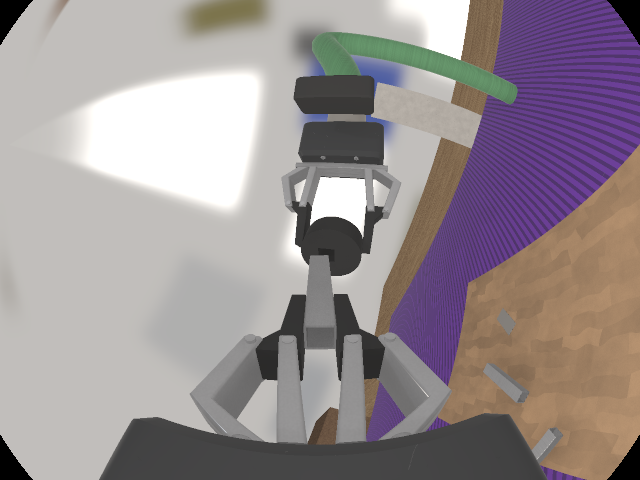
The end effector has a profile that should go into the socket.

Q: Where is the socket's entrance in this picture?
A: (326, 255)

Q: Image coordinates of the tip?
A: (319, 263)

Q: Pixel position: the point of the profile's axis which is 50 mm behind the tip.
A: (319, 294)

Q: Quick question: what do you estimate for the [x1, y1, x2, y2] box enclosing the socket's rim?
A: [317, 247, 334, 261]

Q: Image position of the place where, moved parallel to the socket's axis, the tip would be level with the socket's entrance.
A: (326, 242)

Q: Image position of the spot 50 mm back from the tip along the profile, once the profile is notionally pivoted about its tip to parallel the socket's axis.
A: (302, 314)

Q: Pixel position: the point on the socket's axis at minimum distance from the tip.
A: (319, 276)

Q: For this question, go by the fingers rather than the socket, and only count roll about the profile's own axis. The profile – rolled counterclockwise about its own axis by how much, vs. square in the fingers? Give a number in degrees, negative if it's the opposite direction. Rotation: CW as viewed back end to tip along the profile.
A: 0

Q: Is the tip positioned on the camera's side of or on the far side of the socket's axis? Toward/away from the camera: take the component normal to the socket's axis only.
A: Camera's side

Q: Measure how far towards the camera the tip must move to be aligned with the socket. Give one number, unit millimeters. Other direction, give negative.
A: -14.8

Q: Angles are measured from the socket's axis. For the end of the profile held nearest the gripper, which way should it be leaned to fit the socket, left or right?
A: left

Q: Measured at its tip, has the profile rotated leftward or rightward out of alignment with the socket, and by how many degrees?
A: Leftward, 7°

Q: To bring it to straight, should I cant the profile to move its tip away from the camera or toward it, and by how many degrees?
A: Tip toward the camera, 25°

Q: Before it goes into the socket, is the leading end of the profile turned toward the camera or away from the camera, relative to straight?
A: away
